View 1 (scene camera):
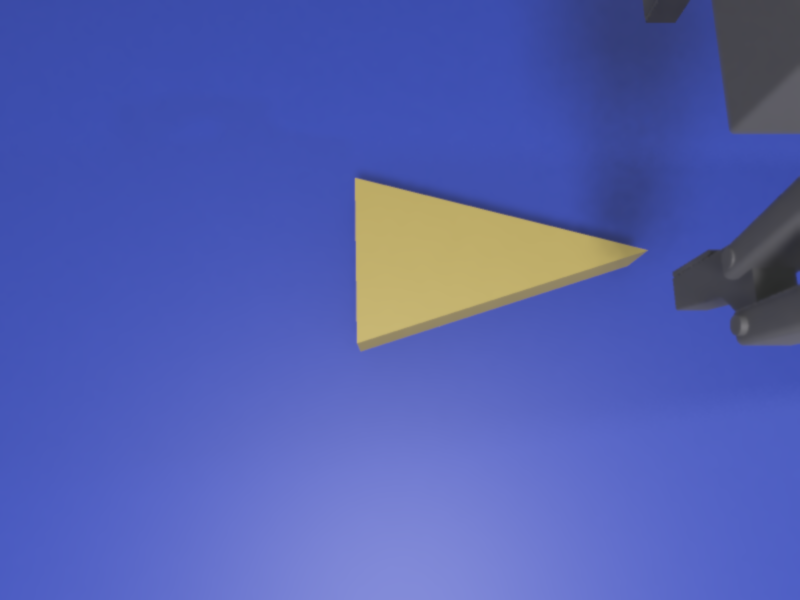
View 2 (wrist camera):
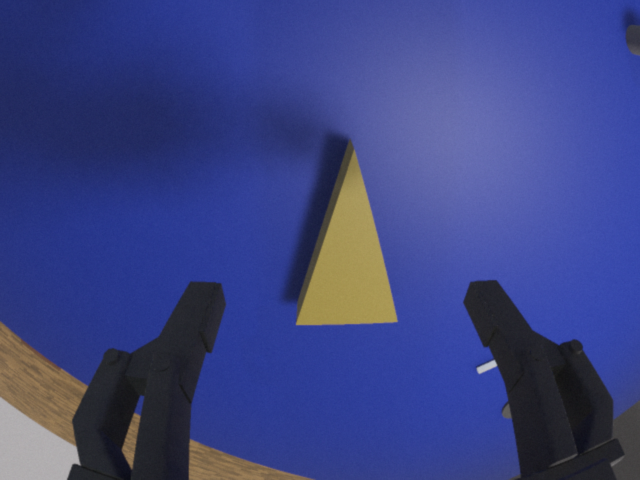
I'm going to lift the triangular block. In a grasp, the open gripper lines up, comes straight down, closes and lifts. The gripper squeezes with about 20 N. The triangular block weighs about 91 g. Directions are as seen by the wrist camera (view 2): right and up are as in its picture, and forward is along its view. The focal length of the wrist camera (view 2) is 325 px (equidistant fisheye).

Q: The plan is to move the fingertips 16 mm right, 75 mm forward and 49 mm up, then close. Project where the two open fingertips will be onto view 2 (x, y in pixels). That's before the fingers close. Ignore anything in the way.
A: (294, 180) and (434, 183)

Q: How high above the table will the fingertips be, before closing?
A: 14 mm

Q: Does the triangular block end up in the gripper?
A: Yes
